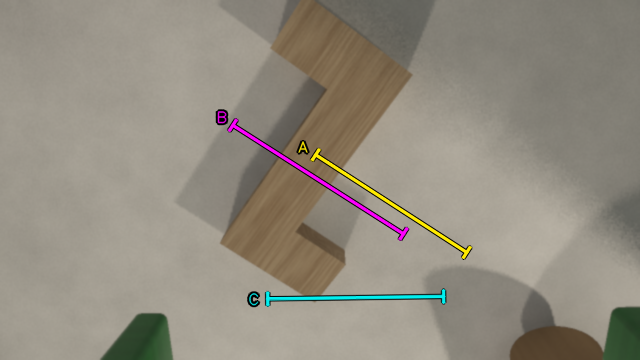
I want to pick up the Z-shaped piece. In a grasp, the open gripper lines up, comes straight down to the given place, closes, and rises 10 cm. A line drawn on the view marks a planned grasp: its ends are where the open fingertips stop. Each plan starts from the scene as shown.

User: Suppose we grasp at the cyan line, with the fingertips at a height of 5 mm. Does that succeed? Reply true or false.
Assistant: false

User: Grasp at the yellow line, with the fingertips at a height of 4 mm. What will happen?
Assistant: A finger hits the Z-shaped piece on the way in.
